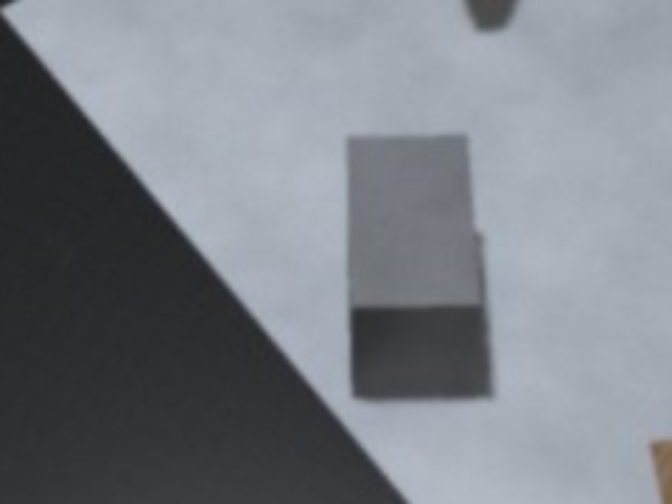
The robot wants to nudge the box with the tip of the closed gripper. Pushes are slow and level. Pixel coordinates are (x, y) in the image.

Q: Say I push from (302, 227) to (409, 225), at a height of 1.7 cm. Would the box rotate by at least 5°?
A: Yes
